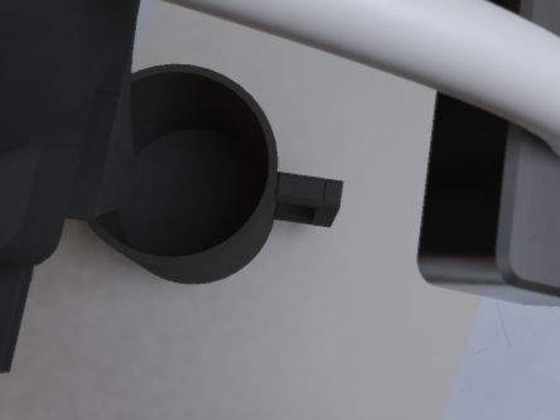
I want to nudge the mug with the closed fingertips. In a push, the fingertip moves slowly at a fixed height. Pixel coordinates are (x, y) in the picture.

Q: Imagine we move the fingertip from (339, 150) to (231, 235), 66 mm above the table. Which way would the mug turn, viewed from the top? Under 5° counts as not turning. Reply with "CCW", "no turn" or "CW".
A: CW
